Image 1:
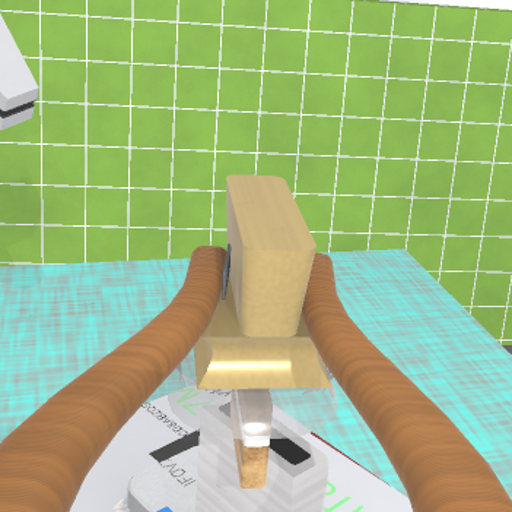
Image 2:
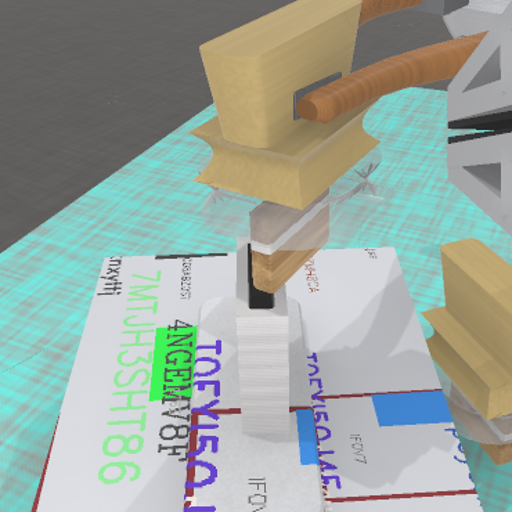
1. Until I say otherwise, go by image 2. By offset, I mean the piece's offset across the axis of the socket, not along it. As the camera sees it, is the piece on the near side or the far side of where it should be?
the far side
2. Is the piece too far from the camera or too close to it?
Too far from the camera, by 3.6 mm.
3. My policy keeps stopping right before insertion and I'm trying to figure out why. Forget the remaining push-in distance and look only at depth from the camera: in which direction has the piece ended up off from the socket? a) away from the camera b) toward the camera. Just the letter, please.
a
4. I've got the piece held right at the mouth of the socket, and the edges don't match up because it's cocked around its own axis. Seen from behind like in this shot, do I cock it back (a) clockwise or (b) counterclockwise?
b
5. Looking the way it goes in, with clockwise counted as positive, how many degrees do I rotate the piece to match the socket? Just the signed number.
-34
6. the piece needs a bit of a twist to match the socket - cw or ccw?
ccw
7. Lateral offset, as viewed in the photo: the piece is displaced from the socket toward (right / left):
Right
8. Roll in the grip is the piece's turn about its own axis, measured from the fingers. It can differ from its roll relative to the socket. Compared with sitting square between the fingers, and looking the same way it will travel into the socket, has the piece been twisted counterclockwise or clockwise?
counterclockwise
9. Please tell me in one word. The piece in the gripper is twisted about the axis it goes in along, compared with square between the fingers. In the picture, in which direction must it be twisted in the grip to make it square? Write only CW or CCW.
CW
